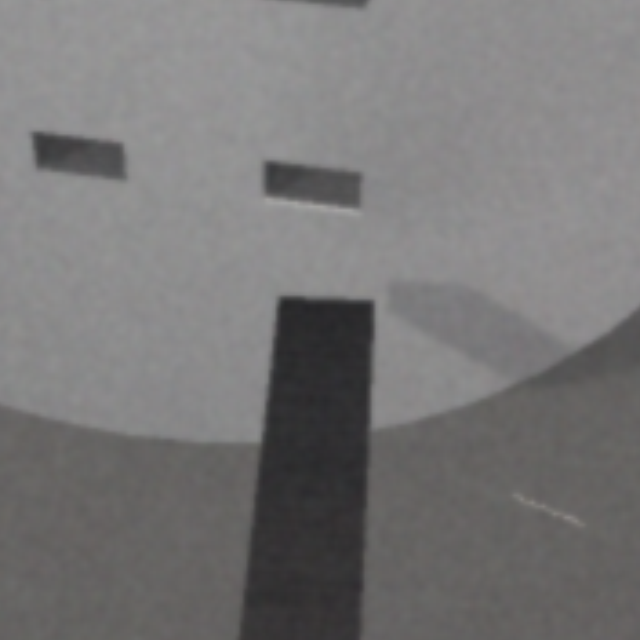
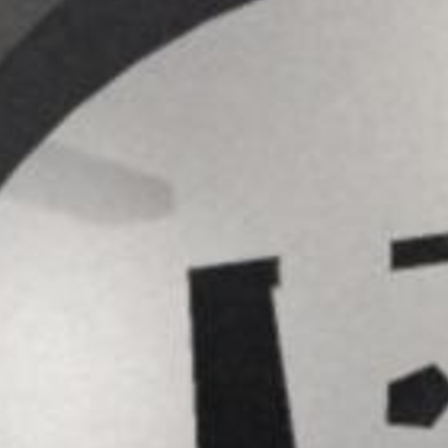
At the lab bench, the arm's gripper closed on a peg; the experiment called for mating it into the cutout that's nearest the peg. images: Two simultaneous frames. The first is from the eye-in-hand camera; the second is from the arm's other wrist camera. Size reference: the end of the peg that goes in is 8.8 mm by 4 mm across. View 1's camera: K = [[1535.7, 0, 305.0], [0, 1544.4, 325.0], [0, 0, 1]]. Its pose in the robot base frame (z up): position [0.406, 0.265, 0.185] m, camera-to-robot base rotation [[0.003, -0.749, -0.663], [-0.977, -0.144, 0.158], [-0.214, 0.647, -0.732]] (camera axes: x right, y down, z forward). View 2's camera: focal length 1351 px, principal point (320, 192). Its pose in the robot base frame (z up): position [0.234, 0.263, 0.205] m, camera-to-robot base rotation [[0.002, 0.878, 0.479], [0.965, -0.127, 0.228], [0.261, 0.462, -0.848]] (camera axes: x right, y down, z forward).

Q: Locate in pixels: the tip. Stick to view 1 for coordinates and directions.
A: (326, 312)
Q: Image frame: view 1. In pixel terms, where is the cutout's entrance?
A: (312, 187)
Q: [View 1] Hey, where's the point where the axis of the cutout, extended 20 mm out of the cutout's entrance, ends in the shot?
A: (262, 325)
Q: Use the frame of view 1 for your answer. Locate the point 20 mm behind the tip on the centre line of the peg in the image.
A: (314, 474)
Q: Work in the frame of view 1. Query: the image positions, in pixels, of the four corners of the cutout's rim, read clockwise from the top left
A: (265, 162), (360, 175), (359, 212), (265, 199)
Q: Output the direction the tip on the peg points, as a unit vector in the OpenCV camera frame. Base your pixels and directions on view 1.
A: [0.06, -0.67, 0.74]
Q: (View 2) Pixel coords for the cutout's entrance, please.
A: (242, 277)
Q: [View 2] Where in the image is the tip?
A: (228, 279)
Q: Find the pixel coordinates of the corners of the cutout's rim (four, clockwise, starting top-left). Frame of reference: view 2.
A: (203, 267), (279, 257), (279, 287), (205, 298)
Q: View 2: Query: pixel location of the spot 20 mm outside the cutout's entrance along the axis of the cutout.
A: (282, 374)
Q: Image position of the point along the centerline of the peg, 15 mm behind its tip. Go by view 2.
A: (236, 358)
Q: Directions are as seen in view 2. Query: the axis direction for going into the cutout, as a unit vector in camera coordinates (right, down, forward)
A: [-0.26, -0.46, 0.85]
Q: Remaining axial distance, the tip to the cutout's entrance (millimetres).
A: 10.0 mm
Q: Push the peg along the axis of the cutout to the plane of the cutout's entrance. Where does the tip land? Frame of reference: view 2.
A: (210, 234)
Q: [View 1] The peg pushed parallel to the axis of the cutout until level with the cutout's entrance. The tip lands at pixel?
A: (347, 246)
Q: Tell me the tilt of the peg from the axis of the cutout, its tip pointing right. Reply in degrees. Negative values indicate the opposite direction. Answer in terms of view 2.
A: 8
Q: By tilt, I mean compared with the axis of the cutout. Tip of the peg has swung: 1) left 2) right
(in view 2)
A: 2
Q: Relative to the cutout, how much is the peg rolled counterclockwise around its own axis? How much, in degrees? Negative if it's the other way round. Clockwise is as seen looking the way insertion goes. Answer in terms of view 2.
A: 0
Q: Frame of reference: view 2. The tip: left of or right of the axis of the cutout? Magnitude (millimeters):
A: 1.5 mm left
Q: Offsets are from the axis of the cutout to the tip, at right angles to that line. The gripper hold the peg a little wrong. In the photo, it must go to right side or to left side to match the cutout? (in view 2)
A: Right side
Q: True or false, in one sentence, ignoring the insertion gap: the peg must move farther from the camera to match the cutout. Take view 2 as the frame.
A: True, it must move farther from the camera.
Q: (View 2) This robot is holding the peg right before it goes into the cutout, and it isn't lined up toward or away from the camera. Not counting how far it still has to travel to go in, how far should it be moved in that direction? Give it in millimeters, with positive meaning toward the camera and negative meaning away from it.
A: -7.2 mm
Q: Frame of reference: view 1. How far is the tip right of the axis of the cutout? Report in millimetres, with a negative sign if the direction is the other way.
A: 5.0
